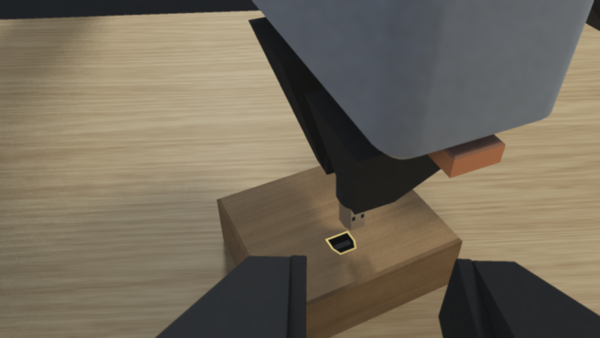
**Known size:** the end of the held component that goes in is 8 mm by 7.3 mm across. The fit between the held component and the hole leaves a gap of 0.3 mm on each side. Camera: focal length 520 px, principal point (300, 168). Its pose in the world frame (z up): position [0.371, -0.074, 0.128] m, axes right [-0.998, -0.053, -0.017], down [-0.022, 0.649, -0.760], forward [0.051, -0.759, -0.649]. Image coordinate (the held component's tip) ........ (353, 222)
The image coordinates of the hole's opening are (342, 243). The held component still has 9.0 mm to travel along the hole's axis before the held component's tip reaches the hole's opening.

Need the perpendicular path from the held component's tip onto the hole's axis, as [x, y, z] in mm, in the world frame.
[3.6, 2.3, 0.0]
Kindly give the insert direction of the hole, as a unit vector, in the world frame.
[0.00, 0.00, -1.00]
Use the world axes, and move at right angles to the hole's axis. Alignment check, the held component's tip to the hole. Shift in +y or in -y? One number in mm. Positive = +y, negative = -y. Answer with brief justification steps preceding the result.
Move right ≈ -3.4 mm, along [-1.00, 0.06, 0.00]
Move away from the camera ≈ -2.5 mm, along [-0.06, -1.00, 0.00]
y: -3.4 × 0.06 + -2.5 × -1.0 = 2.3 mm
Final answer: 2.3
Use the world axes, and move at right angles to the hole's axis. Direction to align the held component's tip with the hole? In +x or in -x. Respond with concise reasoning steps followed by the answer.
Move right ≈ -3.4 mm, along [-1.00, 0.06, 0.00]
Move away from the camera ≈ -2.5 mm, along [-0.06, -1.00, 0.00]
x: -3.4 × -1.0 + -2.5 × -0.06 = 3.6 mm
Final answer: +x
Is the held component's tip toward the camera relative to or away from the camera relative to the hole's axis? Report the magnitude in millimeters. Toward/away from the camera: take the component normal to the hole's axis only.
away, 2.5 mm
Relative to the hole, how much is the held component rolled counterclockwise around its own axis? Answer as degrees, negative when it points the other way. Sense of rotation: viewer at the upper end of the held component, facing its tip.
-3
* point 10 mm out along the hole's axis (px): (343, 225)
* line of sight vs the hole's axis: 41°
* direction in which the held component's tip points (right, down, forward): [0.04, 0.79, 0.61]
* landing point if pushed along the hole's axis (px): (351, 239)
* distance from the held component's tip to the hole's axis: 4.2 mm
